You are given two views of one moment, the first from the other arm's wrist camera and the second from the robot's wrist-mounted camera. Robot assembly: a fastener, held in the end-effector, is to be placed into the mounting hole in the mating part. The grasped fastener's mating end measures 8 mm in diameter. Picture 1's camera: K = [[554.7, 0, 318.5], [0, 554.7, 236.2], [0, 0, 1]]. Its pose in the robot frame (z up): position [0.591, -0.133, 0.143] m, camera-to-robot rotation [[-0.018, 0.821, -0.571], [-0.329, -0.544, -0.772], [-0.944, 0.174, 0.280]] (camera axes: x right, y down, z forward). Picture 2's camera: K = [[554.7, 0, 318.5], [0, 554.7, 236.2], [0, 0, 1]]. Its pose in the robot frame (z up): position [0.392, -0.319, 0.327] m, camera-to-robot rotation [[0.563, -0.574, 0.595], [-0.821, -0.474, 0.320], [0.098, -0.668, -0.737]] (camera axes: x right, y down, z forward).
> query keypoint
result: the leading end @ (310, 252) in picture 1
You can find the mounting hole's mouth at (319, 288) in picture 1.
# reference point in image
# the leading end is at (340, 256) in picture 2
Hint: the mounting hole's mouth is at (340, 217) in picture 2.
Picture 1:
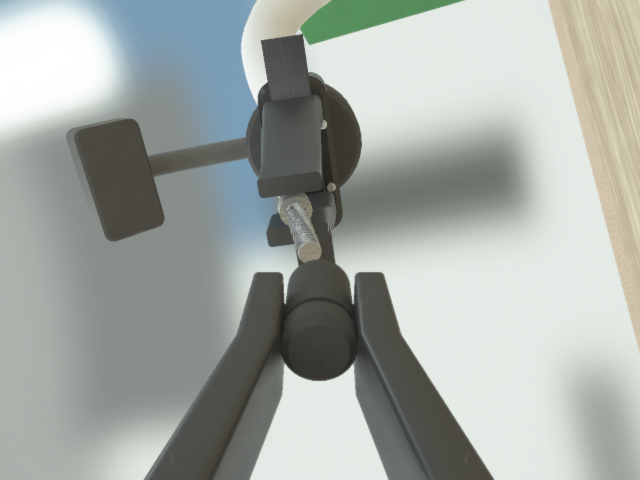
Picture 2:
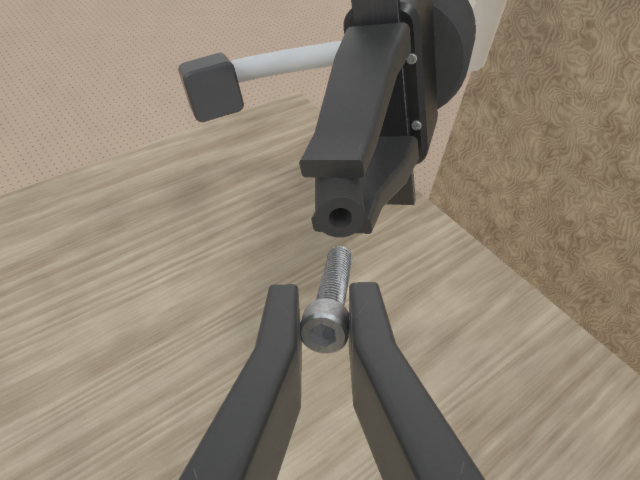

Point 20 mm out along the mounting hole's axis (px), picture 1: (319, 261)
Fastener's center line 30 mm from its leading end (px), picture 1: (297, 214)
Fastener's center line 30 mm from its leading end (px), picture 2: (328, 312)
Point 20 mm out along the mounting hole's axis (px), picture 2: (343, 252)
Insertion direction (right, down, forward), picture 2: [-0.01, -0.59, 0.81]
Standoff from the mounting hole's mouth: 25.4 mm
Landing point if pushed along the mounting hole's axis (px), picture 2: (337, 211)
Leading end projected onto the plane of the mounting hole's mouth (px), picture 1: (308, 285)

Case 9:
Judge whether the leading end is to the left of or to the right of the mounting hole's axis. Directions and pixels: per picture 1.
Left

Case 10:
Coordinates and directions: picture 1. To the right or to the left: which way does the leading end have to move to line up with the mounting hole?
Right

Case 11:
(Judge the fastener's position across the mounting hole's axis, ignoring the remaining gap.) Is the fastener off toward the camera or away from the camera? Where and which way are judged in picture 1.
toward the camera

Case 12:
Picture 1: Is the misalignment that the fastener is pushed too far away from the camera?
No

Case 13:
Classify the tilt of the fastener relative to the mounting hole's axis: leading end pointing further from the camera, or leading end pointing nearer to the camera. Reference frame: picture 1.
Further

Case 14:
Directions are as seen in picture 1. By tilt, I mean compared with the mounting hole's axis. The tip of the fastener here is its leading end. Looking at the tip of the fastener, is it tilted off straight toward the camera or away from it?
Away

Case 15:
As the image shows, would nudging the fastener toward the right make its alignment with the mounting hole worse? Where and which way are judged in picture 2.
No
